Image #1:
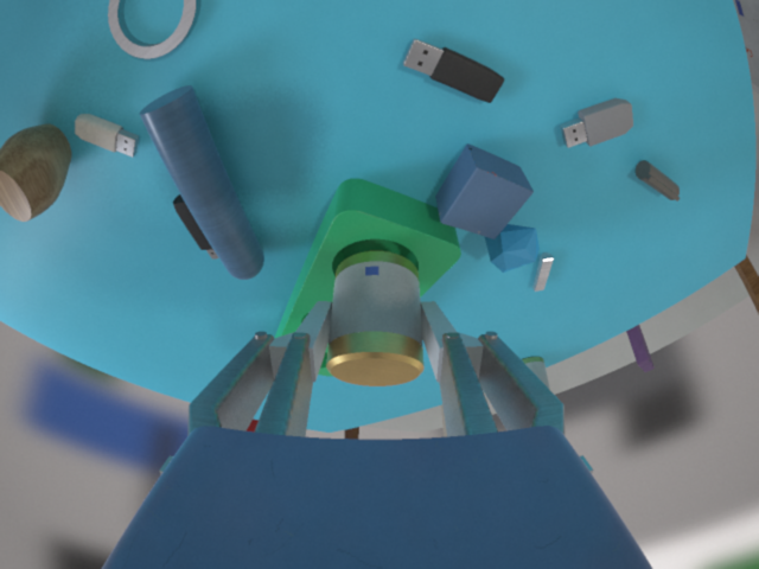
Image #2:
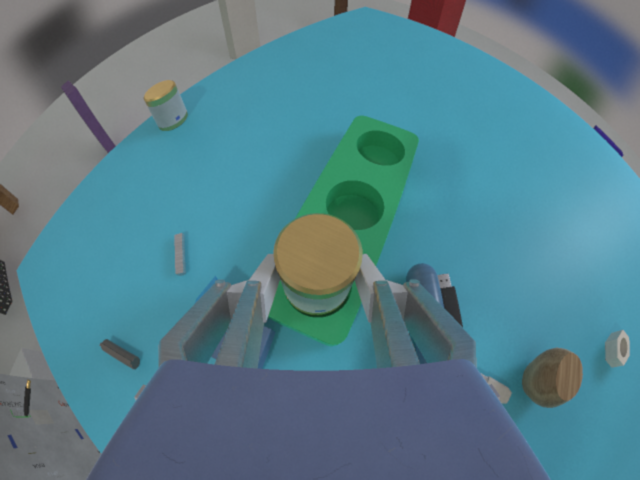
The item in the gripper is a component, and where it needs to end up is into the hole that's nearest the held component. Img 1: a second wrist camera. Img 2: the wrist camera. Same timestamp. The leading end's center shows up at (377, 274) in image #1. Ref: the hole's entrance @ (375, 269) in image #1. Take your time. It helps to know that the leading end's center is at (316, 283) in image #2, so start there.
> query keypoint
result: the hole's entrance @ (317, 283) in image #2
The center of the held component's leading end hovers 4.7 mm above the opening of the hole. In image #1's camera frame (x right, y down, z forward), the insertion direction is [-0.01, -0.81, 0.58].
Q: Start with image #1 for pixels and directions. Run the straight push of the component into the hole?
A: Yes. It's lined up and straight, so slide it straight in.

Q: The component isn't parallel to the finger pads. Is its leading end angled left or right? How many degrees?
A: right, 1 deg

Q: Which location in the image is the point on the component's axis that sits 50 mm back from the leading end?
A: (375, 363)

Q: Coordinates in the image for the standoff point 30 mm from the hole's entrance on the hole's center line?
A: (375, 316)

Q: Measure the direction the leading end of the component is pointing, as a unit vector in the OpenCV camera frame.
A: [0.01, -0.83, 0.56]

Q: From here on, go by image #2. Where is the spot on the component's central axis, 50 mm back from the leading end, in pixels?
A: (318, 253)

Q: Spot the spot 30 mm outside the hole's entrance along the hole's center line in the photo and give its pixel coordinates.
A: (317, 270)

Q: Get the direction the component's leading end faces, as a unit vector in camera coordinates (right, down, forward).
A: [-0.03, 0.44, 0.90]

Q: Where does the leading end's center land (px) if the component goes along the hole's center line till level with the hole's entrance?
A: (316, 285)

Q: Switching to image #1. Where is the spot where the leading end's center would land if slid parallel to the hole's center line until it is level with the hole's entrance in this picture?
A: (377, 268)

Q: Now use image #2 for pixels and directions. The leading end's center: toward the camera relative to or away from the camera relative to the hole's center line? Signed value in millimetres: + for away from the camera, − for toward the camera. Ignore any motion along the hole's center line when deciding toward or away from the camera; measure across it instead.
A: -0.9

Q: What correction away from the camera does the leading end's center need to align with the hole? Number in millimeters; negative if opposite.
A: 0.9
